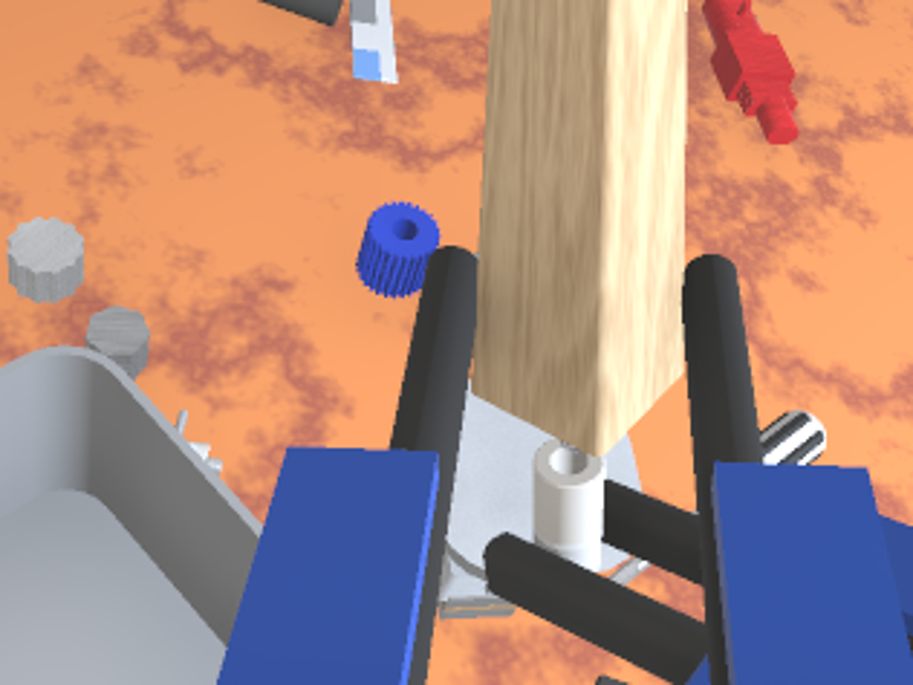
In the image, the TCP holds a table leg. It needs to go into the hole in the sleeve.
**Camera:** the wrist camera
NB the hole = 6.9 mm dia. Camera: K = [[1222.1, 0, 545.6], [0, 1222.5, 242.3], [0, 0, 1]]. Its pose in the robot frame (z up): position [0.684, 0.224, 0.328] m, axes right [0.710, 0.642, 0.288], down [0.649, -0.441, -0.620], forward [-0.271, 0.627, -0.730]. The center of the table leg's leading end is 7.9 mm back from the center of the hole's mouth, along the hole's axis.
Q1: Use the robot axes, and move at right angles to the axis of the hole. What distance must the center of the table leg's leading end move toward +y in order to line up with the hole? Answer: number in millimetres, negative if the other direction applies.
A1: 1.6

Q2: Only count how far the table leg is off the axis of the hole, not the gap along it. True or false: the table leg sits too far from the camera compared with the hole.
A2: False

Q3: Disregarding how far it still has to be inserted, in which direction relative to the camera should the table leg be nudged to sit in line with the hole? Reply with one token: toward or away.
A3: away

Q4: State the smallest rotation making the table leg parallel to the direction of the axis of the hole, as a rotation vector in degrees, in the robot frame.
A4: [0, 0, 0]

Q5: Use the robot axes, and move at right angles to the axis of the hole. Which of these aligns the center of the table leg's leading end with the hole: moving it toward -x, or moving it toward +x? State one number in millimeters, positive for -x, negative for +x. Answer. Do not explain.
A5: 2.5

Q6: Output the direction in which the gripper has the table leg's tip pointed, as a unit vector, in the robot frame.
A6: [0.37, 0.00, -0.93]

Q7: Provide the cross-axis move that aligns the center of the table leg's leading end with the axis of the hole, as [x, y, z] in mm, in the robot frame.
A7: [-2.5, 1.6, -1.0]
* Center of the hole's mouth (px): (569, 460)
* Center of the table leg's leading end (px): (576, 440)
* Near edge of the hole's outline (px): (568, 474)
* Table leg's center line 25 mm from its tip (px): (579, 327)
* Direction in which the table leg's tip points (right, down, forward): [-0.01, 0.81, 0.58]
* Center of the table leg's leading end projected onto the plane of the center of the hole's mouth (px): (575, 472)
